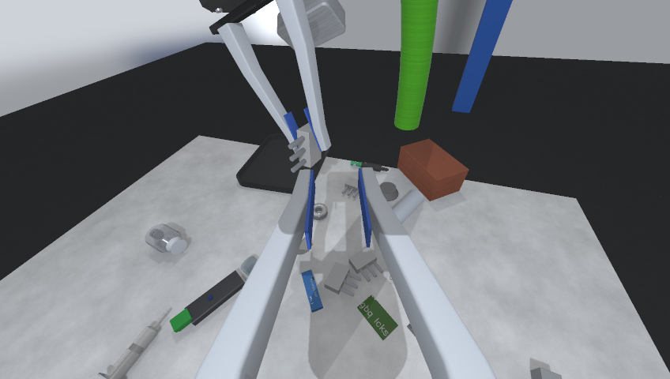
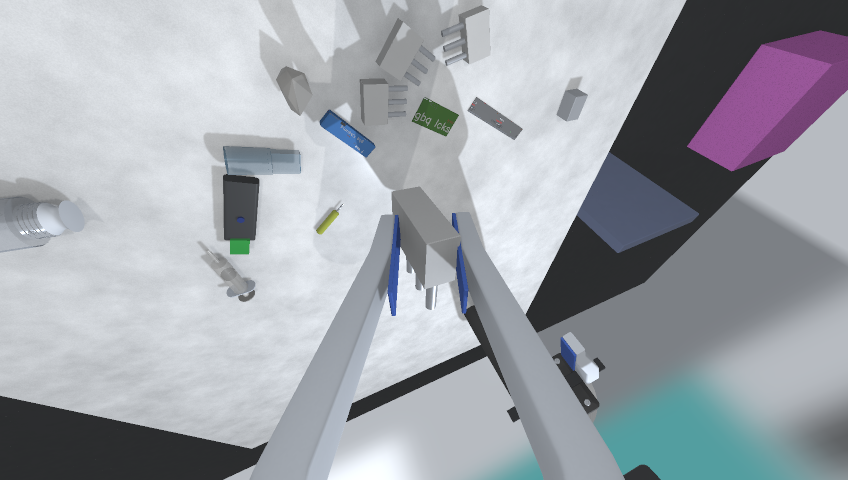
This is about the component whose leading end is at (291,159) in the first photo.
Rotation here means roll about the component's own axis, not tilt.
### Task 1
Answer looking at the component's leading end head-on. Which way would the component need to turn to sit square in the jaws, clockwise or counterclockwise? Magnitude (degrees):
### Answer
Counterclockwise, 22°
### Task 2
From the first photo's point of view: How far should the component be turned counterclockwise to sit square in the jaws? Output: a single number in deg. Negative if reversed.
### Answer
+22
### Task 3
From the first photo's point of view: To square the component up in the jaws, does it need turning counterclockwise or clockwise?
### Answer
Counterclockwise
